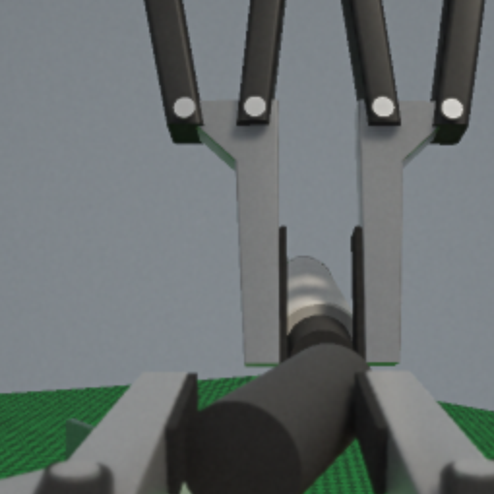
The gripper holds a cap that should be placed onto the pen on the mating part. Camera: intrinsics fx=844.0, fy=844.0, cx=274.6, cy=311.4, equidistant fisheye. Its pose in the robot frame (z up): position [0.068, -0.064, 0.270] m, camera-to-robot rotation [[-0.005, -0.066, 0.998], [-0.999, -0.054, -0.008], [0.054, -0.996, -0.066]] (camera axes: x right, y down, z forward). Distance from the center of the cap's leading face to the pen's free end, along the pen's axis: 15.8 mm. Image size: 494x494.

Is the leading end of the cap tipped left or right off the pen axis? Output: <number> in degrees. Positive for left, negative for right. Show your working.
Leading end at [330, 392]
30 mm back along its center line: [267, 442]
If it were straight, that would be at [344, 446]
The difference has a component of 76.7 px left
At about 7.2 px/mm, that's 76.7 / 7.2 = 10.7 mm
Its rear end leans asin(10.7 / 30) = 21° that way, so its leading end points right
So: -21
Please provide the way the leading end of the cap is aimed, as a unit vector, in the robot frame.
[0.93, -0.35, 0.10]
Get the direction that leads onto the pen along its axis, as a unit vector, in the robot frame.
[1.00, 0.00, 0.09]
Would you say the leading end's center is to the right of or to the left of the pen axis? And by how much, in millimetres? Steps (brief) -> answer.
Leading end at [330, 392], pen at [325, 373]
Gap along the axis ≈ 15.8 mm
Pushed straight on, it lands at [325, 371]
Its miss has a component of 0.2 px left
Scale that way ≈ 5.24 px/mm
Offset = 0.2 / 5.24 = 0.0 mm
So: 0.0 mm
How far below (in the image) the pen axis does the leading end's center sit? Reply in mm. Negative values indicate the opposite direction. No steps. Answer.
-0.3
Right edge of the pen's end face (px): [337, 373]
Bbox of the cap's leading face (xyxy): [283, 343, 378, 440]
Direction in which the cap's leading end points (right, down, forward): [0.36, -0.15, 0.92]
